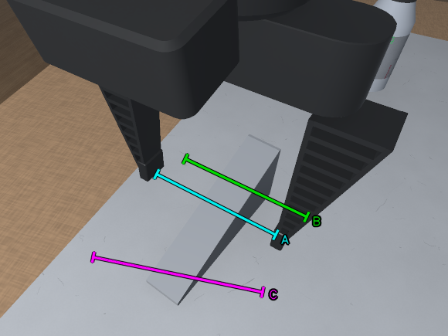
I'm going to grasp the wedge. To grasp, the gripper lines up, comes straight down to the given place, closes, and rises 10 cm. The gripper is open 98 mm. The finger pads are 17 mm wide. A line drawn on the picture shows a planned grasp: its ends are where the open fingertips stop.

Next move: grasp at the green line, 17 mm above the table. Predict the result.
It's held firmly, and lifts cleanly.
